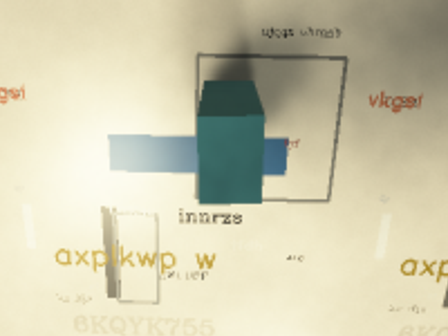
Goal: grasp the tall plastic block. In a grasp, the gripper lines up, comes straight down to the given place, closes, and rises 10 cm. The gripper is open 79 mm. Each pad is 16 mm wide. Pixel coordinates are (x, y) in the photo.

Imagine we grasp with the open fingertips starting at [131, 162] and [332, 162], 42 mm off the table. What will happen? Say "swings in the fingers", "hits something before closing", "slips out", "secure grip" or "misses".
secure grip
